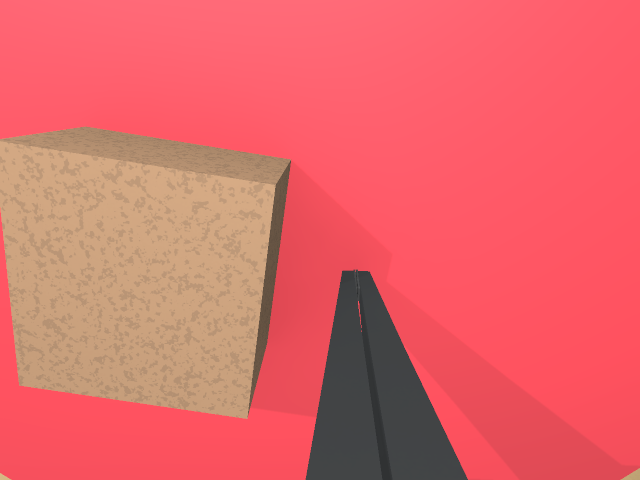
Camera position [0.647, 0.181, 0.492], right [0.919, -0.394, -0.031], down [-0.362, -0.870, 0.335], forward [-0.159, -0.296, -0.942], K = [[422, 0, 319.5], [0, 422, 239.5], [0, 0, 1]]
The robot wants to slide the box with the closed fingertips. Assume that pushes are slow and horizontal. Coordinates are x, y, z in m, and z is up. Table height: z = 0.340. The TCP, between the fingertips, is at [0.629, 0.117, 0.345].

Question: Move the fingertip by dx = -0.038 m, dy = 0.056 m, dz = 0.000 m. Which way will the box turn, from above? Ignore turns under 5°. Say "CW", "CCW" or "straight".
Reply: CCW

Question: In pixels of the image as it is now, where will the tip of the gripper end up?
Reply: [197, 180]
